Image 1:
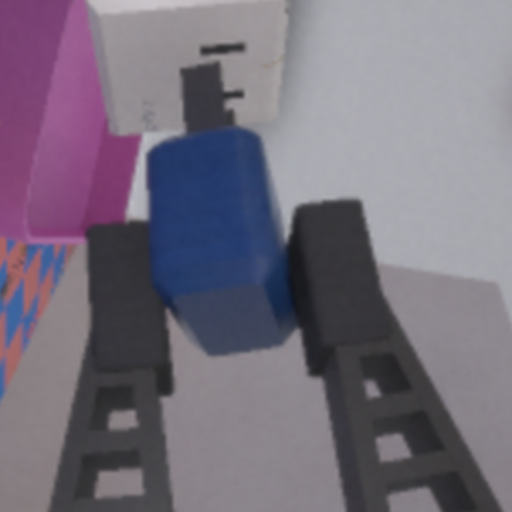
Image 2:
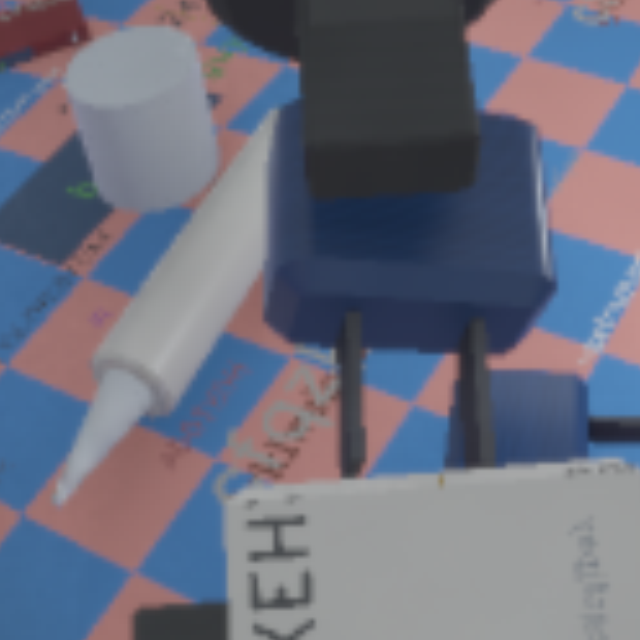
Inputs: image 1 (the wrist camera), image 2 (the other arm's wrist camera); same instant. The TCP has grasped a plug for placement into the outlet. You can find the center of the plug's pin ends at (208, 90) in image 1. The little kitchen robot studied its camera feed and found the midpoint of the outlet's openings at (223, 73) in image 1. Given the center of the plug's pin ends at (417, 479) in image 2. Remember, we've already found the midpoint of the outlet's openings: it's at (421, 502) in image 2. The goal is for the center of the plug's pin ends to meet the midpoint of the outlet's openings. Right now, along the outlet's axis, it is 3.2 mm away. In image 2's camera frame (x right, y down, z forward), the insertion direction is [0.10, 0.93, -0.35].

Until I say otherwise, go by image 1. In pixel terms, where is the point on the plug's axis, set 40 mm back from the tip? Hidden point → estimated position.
(232, 320)
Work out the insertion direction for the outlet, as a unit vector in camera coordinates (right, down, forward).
[-0.14, -0.82, 0.55]
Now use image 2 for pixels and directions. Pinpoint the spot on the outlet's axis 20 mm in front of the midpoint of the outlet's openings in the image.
(402, 309)
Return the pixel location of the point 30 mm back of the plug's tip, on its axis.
(404, 213)
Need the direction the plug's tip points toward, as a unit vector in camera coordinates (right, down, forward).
[0.06, 0.92, -0.38]
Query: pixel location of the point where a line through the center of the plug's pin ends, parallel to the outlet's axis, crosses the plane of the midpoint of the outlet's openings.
(420, 511)
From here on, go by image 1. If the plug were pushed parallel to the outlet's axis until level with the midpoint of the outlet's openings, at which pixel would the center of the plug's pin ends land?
(206, 74)
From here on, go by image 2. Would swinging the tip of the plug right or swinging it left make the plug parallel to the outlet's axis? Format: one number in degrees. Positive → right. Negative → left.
2
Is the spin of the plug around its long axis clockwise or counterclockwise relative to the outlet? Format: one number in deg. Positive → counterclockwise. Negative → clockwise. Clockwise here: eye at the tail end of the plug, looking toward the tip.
11
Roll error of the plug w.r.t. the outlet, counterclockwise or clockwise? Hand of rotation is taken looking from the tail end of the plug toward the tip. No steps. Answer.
counterclockwise
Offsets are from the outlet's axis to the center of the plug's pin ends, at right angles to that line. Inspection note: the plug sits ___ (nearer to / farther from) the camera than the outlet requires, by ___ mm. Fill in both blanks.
Farther from, 3 mm
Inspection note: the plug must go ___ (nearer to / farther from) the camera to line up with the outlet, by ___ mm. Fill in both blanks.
Nearer to, 3 mm
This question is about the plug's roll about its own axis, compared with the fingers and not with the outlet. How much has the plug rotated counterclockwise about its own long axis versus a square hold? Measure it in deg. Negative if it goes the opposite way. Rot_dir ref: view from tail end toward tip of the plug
11
